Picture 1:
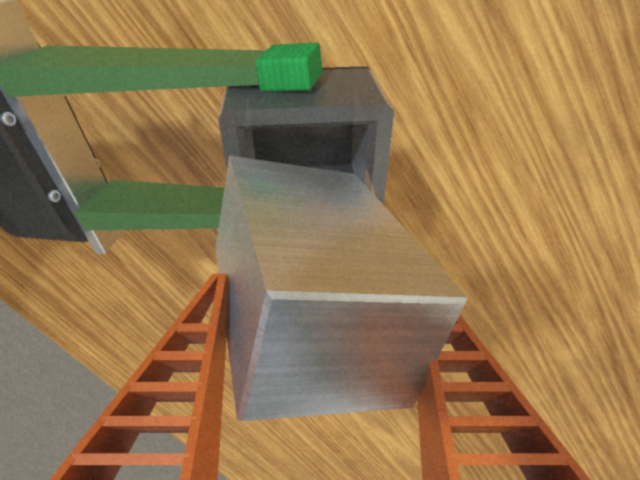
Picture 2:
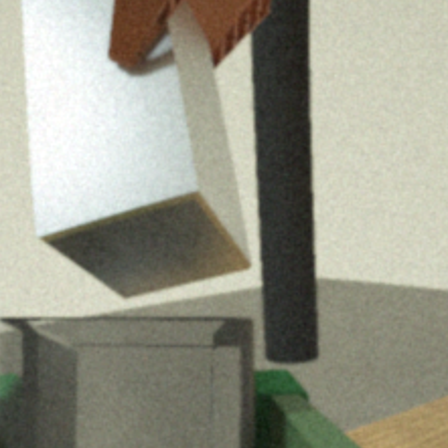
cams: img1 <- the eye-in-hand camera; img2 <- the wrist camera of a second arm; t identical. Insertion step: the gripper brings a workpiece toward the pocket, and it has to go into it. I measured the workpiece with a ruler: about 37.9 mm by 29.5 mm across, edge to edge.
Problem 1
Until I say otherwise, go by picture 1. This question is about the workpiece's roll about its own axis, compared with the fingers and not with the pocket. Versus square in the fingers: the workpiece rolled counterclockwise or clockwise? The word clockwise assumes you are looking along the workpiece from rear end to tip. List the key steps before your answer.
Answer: Across its tip, its midline runs from [225, 203] to [338, 215]
Square in the fingers, that would run from [224, 217] to [340, 202]
So it's rolled about 14° clockwise
Answer: clockwise
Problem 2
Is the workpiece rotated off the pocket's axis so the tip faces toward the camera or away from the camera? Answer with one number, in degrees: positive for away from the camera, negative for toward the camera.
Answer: +8
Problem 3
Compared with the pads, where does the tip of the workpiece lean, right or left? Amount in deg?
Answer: 16° left
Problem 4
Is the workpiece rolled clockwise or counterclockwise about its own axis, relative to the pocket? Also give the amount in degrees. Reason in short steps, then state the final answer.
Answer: Across its tip, its midline runs from [225, 203] to [338, 215]
Matched to the pocket, that would run from [225, 218] to [340, 200]
So it's rolled about 16° clockwise
Answer: 16° clockwise
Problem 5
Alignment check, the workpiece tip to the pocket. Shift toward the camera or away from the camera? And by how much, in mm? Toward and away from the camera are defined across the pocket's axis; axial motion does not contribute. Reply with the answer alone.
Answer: 3.8 mm toward
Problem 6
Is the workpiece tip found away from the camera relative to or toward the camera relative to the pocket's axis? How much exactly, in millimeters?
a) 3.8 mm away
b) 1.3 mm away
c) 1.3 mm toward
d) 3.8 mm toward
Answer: a
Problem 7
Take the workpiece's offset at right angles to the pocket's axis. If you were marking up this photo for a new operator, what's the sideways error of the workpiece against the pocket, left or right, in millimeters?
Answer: Left, 8.6 mm
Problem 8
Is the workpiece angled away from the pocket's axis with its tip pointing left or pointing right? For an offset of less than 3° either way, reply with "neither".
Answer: left
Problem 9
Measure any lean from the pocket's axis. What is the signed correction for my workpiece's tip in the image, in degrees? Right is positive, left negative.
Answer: 11°
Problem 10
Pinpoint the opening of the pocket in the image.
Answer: [308, 172]
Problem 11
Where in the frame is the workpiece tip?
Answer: [284, 209]
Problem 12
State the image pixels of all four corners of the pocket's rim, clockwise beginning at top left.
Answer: [243, 132], [370, 126], [364, 206], [254, 213]
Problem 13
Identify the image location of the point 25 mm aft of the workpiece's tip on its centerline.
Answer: [304, 252]
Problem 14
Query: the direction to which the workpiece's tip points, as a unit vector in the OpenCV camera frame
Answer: [-0.27, -0.50, 0.82]
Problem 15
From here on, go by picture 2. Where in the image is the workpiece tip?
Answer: [155, 256]
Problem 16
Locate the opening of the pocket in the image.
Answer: [136, 334]
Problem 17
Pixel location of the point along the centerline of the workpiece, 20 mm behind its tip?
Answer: [142, 166]
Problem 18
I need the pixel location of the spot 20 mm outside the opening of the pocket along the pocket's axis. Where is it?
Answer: [137, 236]
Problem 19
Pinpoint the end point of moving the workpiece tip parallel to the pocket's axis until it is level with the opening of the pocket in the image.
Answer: [153, 329]
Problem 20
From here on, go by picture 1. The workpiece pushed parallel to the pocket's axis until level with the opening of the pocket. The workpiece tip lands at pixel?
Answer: [283, 184]
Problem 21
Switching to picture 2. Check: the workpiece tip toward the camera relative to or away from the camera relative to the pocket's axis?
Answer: toward
